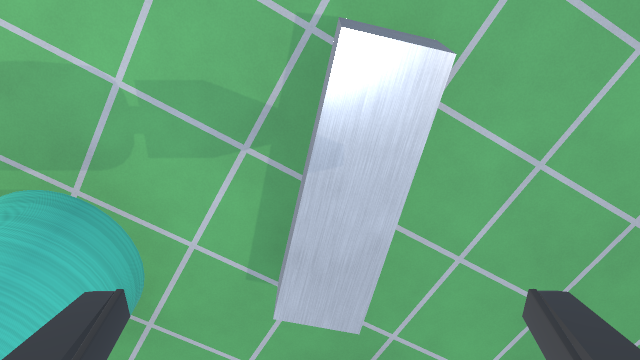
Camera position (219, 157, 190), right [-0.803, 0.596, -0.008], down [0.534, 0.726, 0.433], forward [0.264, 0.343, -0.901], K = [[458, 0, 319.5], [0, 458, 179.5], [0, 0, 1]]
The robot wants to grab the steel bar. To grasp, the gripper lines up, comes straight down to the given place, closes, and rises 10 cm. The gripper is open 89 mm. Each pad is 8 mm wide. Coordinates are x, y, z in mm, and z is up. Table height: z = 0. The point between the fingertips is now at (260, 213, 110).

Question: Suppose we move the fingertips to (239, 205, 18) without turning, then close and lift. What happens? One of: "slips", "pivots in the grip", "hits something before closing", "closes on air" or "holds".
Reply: pivots in the grip
